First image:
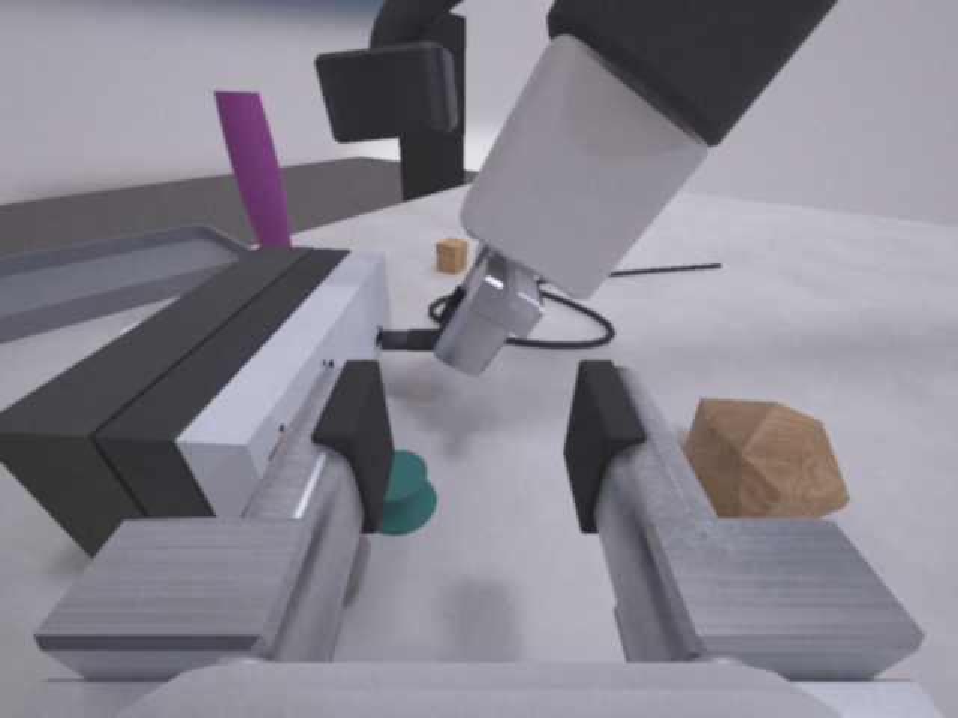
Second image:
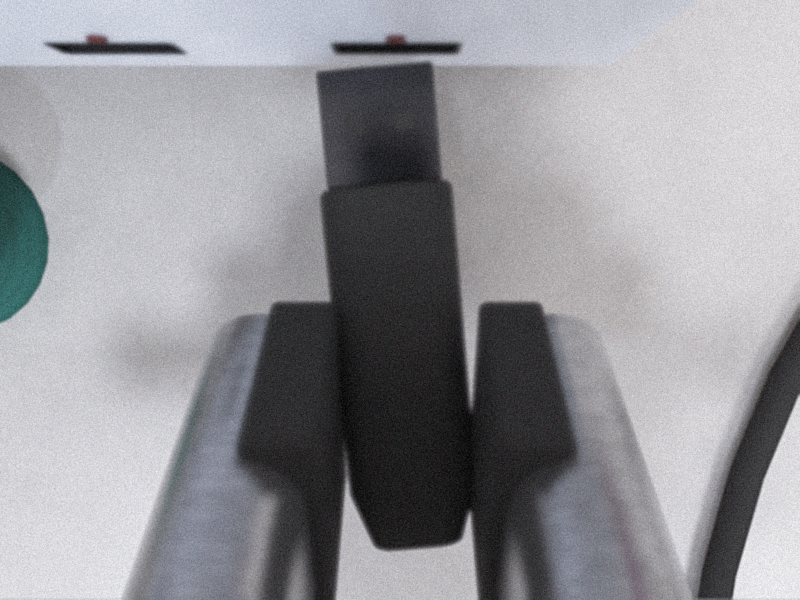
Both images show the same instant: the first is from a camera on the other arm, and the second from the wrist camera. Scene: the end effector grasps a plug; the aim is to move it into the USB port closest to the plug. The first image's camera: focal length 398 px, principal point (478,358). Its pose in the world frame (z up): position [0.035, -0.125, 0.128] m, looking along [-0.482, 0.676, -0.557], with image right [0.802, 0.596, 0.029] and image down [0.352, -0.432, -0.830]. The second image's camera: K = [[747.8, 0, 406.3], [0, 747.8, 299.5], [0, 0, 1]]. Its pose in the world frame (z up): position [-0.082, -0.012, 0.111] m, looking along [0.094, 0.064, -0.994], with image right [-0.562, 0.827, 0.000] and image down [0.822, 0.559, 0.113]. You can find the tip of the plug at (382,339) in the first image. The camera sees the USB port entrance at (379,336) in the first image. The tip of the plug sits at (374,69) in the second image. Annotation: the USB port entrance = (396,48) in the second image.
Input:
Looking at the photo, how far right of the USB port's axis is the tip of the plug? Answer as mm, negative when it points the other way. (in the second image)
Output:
-2
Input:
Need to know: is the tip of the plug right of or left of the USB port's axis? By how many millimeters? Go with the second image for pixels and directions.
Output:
left, 2 mm
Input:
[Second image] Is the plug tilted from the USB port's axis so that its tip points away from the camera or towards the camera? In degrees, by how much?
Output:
0 deg
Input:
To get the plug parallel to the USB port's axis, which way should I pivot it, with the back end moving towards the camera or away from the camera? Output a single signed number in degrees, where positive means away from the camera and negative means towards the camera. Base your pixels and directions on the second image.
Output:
0
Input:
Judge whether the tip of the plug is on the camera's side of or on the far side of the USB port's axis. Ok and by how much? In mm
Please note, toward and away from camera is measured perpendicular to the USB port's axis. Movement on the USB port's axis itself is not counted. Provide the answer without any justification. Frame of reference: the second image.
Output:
0 mm
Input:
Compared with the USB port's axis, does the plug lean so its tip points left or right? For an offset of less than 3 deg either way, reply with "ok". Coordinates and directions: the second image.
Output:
left
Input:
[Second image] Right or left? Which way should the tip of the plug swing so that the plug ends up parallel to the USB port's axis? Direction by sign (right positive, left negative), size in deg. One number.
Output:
5
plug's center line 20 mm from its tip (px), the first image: (425,339)
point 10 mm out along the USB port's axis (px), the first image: (400,337)
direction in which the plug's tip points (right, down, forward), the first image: [-1.00, 0.01, -0.05]
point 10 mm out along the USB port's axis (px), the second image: (396,146)
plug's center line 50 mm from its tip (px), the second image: (416,527)
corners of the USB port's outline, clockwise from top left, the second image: (335,43), (457,43), (454,53), (339,53)
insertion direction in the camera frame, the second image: [0.00, -0.99, -0.11]
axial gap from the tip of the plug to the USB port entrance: 2 mm
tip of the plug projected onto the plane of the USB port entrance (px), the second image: (374,49)
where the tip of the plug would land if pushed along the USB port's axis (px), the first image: (377,339)
